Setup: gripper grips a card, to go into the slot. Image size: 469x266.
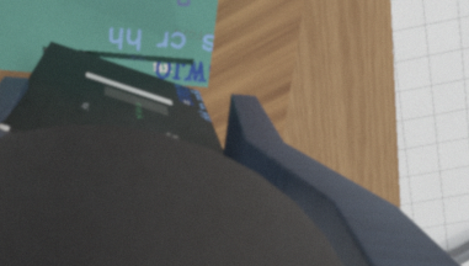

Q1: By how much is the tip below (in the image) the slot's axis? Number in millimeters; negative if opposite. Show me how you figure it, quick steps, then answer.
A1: Tip at x=125, y=67, slot at x=117, y=56
Gap along the axis ≈ 11.6 mm
Pushed straight in, it lands at x=126, y=59
Its miss has a component of 3.0 px down in the image
Scale that way ≈ 2.67 px/mm
Offset = 3.0 / 2.67 = 1.1 mm
Answer: 1.1

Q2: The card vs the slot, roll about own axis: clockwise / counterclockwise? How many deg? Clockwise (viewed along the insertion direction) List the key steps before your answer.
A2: Across its tip, its midline runs from x=54, y=43 to x=194, y=90
Matched to the slot, that would run from x=51, y=61 to x=199, y=72
So it's rolled about 15° clockwise
Answer: 15 deg clockwise

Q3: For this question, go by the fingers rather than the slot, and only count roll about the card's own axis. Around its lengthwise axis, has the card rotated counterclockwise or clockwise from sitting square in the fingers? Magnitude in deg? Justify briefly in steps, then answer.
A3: Across its tip, its midline runs from x=54, y=43 to x=194, y=90
Square in the fingers, that would run from x=51, y=62 to x=199, y=72
So it's rolled about 15° clockwise
Answer: 15 deg clockwise

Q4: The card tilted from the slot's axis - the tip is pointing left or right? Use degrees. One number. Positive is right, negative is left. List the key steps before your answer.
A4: Tip at x=125, y=67
50 mm back along its center line: x=124, y=112
If it were straight, that would be at x=116, y=114
The difference has a component of 8.0 px right
At about 3.77 px/mm, that's 8.0 / 3.77 = 2.1 mm
Its rear end leans asin(2.1 / 50) = 2° that way, so its tip points left
Answer: -2

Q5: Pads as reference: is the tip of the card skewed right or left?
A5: Left

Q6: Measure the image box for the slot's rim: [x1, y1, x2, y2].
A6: [42, 47, 192, 65]

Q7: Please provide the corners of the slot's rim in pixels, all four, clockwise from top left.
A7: x=42, y=47, x=192, y=59, x=192, y=65, x=42, y=52

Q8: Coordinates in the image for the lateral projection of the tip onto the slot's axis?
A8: x=115, y=63

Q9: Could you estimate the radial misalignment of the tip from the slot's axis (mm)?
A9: 3.6
